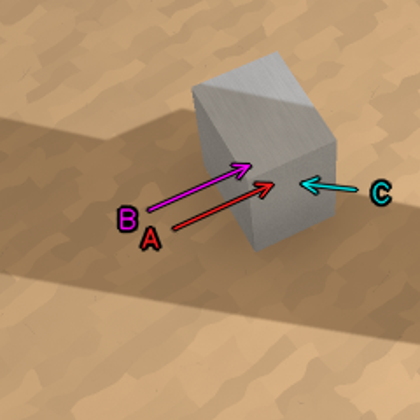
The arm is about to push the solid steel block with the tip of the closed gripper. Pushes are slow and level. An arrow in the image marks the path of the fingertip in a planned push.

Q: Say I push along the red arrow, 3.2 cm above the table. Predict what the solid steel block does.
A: It slides, and turns counterclockwise by about 20° (seen from above).
